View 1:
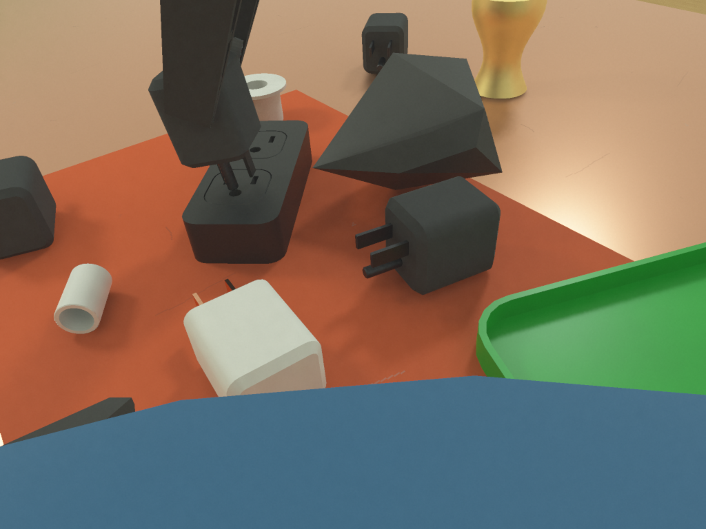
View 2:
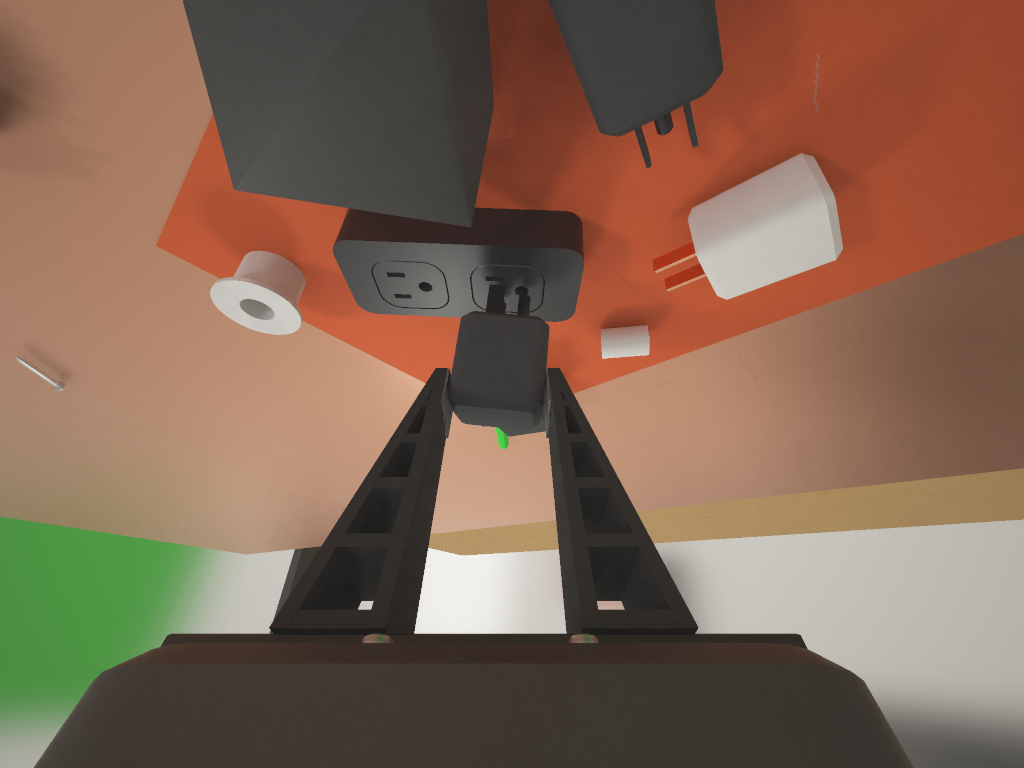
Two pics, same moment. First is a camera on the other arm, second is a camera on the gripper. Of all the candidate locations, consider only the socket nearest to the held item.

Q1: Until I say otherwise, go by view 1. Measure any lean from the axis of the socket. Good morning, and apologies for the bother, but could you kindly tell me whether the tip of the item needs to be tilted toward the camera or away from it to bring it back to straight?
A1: Away
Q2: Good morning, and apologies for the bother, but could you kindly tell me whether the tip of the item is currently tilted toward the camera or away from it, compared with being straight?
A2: Toward
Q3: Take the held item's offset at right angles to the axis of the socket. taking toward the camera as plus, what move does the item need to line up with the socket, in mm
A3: -1.6 mm
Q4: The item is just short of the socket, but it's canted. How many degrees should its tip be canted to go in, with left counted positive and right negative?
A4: +8°
